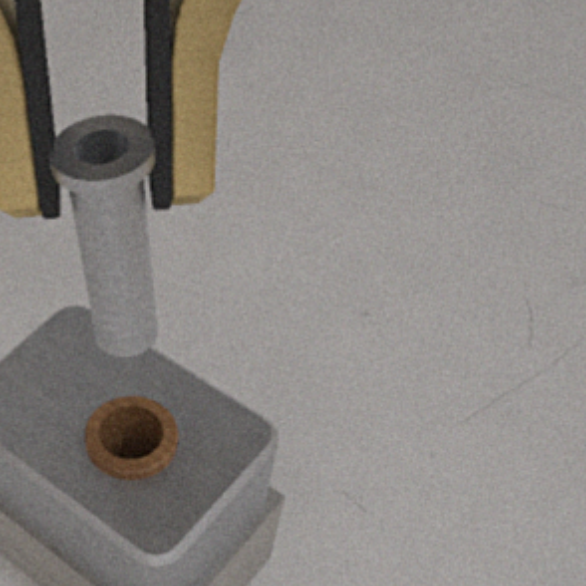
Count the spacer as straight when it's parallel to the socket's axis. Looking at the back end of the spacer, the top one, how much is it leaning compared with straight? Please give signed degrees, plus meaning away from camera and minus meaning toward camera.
+2°
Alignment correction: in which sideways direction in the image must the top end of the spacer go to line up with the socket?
Right
